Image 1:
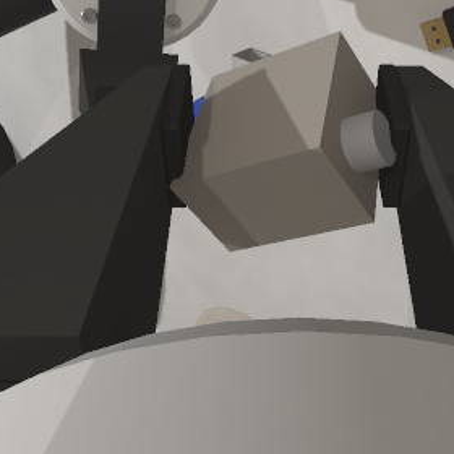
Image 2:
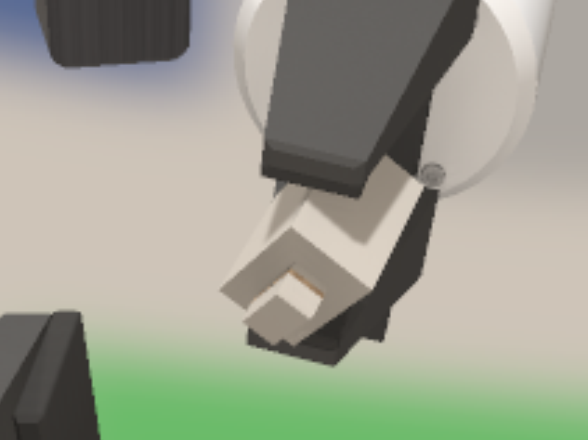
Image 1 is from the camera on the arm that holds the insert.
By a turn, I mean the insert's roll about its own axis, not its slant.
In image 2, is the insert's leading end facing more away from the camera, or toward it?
toward
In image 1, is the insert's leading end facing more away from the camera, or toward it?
away
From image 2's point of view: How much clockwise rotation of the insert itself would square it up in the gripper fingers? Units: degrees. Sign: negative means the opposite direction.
-31
